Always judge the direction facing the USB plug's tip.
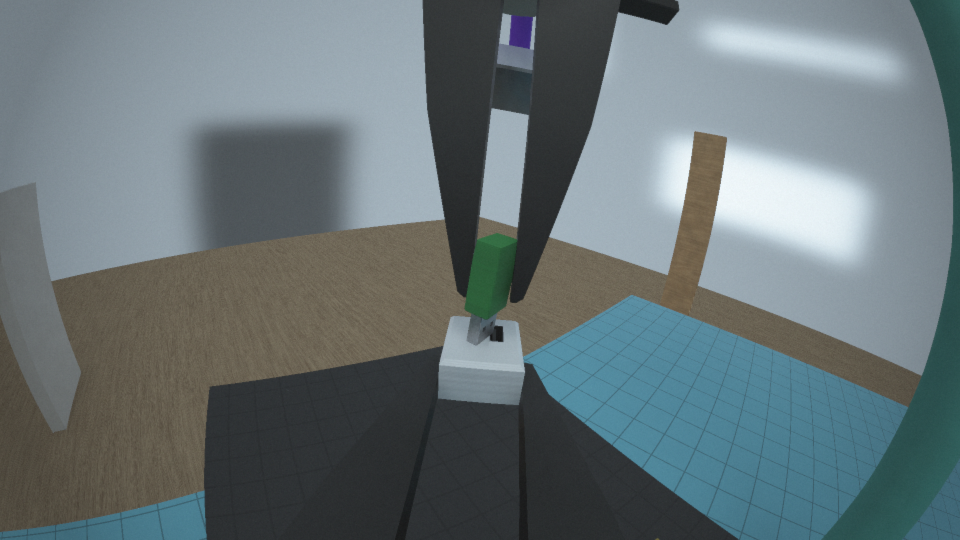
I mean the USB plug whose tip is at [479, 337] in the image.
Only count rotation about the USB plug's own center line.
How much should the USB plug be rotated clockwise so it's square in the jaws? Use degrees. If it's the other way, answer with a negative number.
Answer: 26
